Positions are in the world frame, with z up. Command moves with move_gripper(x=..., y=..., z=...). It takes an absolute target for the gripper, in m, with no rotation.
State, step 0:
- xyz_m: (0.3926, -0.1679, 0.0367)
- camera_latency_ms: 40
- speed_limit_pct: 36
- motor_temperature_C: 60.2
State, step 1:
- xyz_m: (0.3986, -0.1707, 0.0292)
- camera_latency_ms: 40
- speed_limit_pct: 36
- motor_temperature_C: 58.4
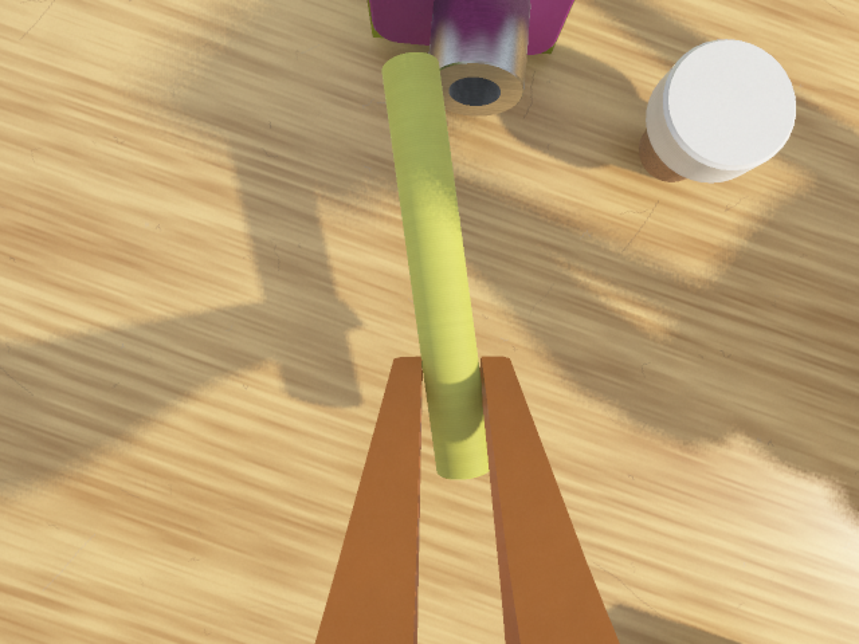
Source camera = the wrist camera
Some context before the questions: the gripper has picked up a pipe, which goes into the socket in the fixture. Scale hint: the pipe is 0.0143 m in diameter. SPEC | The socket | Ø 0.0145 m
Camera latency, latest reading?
40 ms
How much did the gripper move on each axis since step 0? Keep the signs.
(0.0060, -0.0028, -0.0075)
